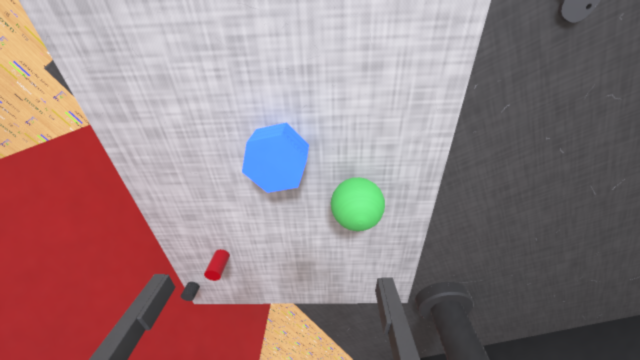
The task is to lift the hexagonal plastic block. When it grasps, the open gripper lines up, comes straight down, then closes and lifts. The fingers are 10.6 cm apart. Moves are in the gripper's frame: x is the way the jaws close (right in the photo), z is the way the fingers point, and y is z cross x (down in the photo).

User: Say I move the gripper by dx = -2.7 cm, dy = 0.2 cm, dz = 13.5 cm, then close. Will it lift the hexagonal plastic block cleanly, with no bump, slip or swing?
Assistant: Yes

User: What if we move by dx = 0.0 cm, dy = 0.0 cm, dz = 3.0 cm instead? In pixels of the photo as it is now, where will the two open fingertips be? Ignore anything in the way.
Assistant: (198, 238) and (367, 240)

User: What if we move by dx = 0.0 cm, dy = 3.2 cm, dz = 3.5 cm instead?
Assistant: (214, 265) and (361, 267)

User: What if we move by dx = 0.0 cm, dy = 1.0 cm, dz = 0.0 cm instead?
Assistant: (179, 292) and (373, 295)

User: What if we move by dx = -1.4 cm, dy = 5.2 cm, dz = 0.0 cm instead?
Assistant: (178, 330) and (343, 333)

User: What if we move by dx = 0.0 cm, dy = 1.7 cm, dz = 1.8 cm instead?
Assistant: (198, 271) and (367, 274)

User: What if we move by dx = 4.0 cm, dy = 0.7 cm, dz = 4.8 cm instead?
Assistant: (269, 227) and (419, 229)

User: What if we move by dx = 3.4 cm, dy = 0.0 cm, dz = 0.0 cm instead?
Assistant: (237, 281) and (442, 284)

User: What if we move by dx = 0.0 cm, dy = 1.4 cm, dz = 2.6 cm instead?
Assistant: (202, 257) and (365, 259)
